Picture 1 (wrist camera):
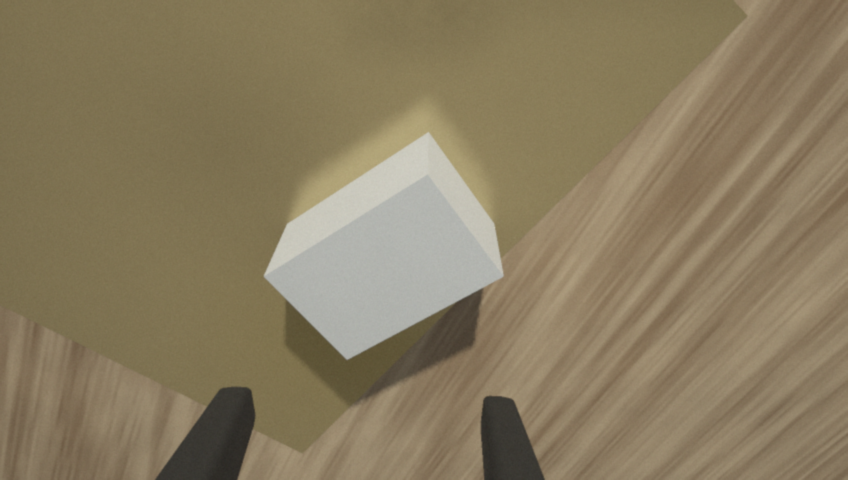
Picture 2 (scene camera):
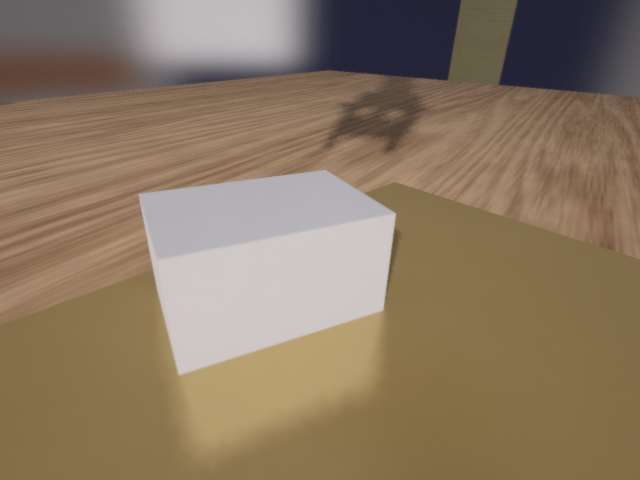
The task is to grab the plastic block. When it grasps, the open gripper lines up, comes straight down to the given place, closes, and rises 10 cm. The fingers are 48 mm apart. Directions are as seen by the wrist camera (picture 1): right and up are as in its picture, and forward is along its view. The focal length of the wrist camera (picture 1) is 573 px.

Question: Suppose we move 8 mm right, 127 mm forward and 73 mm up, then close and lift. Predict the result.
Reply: It slips out as the fingers close.

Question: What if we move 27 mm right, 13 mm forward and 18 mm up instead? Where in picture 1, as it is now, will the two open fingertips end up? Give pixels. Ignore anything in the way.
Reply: (384, 309) and (591, 316)

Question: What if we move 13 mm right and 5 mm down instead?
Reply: (315, 428) and (543, 436)

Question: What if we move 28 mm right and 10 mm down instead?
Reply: (388, 453) and (616, 461)

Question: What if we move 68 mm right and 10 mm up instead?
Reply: (575, 357) and (802, 365)

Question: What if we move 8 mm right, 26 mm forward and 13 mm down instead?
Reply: (315, 424) and (503, 430)

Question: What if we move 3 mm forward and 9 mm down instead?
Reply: (257, 442) and (480, 450)
